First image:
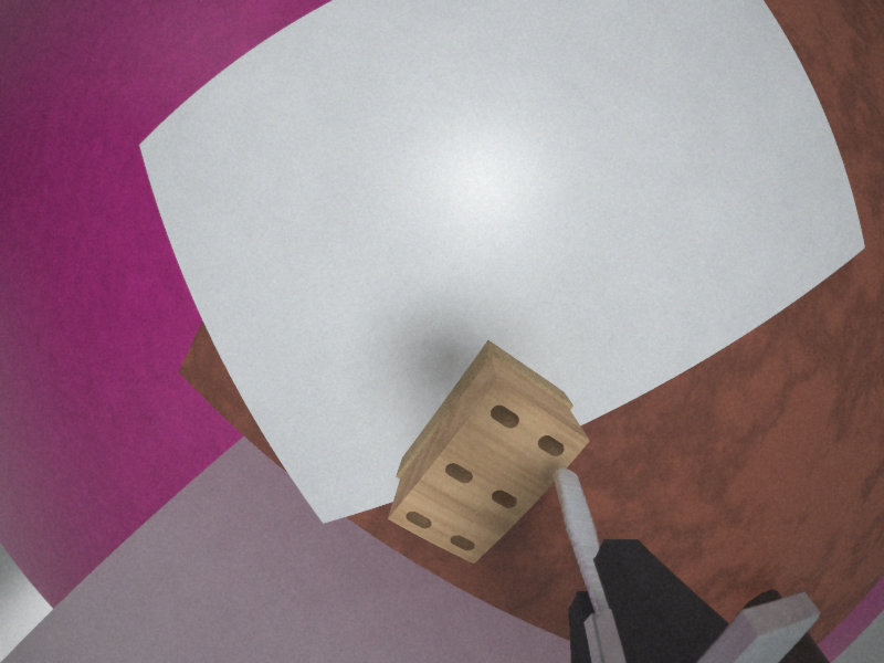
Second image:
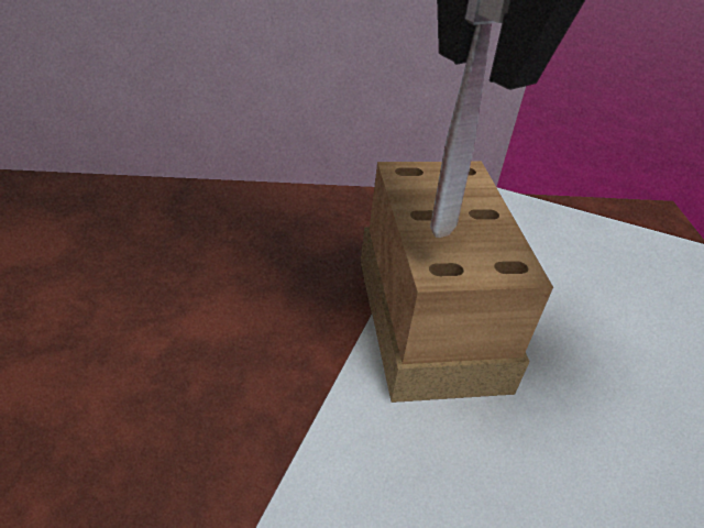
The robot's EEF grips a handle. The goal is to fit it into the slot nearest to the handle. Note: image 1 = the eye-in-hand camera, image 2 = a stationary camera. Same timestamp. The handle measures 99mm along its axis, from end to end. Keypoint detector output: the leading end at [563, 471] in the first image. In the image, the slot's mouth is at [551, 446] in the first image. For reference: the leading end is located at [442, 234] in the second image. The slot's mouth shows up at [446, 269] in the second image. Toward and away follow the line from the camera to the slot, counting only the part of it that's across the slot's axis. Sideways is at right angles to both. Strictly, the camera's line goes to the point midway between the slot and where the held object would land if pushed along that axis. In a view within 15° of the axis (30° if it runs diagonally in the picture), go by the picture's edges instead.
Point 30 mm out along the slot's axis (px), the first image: [566, 482]
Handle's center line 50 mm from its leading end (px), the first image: [589, 558]
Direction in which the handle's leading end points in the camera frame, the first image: [0.10, -0.25, 0.96]
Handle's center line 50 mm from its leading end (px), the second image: [468, 101]
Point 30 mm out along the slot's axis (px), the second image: [462, 205]
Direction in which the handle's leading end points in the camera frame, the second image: [-0.06, 0.79, 0.61]
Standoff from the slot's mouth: 16 mm
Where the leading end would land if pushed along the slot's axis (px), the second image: [434, 267]
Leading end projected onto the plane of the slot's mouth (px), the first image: [556, 453]
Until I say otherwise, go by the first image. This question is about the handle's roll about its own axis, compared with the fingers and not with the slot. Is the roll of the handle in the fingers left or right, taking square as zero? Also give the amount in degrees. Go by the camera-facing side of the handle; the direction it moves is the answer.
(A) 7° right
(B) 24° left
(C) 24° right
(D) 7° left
A
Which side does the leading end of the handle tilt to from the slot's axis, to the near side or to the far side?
Near side
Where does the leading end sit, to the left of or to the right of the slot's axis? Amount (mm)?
Right, 1 mm
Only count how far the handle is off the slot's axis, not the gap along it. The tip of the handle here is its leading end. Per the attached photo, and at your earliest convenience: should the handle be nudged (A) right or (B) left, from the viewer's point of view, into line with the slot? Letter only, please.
B
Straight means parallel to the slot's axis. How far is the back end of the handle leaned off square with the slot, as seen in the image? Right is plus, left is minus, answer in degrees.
-3°
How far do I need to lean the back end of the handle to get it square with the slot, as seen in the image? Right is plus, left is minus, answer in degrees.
3°
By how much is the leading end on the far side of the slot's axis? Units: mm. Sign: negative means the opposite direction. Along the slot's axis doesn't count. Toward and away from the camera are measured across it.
5
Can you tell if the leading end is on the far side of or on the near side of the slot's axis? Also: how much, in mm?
Far side, 5 mm
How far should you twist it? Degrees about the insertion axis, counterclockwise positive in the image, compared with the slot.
-19
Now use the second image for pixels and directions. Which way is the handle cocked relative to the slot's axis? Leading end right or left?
Right
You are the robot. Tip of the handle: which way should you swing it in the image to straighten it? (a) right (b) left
b
